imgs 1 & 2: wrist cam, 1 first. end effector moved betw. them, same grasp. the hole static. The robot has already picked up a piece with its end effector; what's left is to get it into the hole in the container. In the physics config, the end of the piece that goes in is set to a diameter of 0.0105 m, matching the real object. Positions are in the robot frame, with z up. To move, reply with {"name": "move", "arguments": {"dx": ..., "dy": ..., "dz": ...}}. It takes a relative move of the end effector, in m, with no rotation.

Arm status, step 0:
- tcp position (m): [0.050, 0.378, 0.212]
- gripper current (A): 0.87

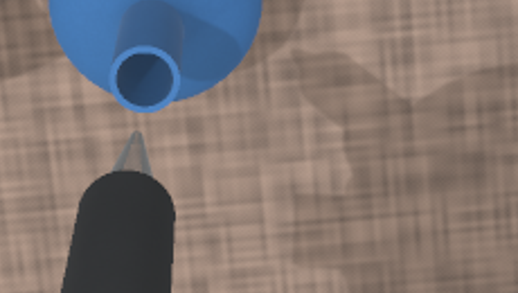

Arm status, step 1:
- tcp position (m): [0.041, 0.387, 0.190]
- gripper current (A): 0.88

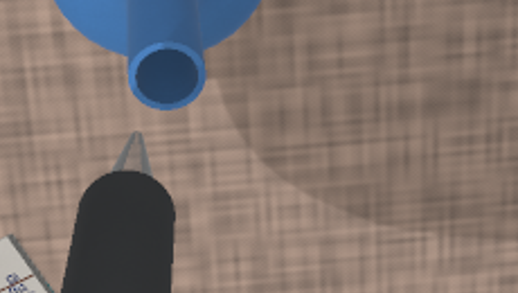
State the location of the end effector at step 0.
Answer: [0.050, 0.378, 0.212]
